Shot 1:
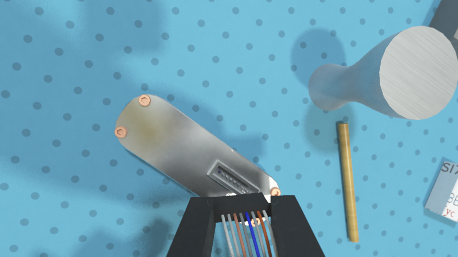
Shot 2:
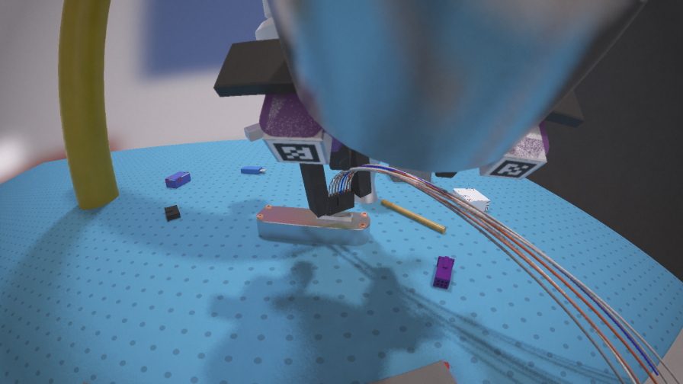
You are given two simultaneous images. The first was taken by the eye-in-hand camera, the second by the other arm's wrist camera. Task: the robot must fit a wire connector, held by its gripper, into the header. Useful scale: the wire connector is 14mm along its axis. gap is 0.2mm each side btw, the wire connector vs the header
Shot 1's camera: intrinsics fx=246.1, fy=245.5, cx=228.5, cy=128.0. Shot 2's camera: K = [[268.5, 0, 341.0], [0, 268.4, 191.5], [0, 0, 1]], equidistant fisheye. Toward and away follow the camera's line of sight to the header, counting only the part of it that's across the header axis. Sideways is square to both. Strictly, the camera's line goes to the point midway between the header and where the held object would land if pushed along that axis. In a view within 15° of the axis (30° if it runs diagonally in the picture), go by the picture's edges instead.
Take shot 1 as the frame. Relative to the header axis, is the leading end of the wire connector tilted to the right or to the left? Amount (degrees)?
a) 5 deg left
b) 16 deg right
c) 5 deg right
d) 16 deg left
c
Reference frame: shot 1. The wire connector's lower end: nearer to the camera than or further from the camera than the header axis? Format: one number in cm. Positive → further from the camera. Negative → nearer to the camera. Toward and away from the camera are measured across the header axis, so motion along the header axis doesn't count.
+0.6
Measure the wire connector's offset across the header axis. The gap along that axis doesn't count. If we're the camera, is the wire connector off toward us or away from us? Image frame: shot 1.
away from us
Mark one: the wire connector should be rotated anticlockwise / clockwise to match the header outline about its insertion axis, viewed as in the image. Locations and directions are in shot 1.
clockwise
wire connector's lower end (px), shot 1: (238, 199)
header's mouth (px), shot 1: (234, 182)
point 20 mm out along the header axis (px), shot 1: (243, 197)
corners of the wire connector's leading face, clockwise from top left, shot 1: (213, 196), (261, 191), (262, 201), (214, 206)
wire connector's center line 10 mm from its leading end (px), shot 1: (241, 209)
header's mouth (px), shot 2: (334, 213)
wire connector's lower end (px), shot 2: (339, 210)
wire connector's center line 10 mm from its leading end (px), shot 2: (339, 198)
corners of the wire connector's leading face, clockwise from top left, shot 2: (324, 213), (350, 204), (354, 207), (327, 216)
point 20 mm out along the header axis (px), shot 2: (334, 189)
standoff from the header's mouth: 0.5 cm
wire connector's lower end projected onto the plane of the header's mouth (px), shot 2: (339, 216)
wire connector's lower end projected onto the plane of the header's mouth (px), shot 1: (236, 195)
